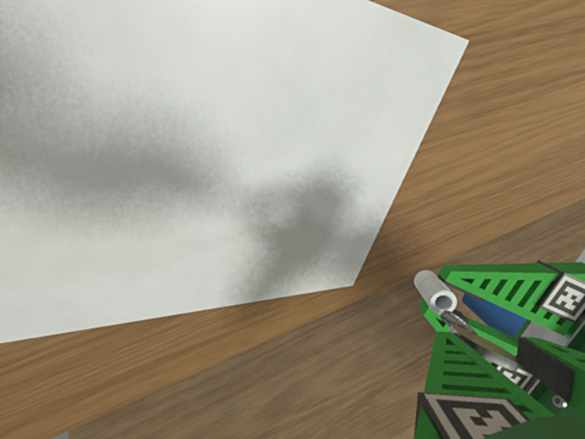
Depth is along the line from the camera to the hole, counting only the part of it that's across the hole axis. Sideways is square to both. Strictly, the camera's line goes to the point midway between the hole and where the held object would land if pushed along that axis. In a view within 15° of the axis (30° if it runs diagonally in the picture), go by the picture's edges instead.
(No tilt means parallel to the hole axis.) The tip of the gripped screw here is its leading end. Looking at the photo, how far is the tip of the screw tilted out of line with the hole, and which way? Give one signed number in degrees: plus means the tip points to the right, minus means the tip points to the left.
-7°
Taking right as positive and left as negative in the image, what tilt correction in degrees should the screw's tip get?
7°
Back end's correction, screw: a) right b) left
b
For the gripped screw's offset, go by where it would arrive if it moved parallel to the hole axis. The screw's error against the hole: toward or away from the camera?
Away
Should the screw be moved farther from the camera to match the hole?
No
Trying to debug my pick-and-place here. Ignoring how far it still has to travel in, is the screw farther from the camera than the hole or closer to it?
Farther
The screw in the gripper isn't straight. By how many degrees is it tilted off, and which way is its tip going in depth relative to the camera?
3°, tip away from the camera
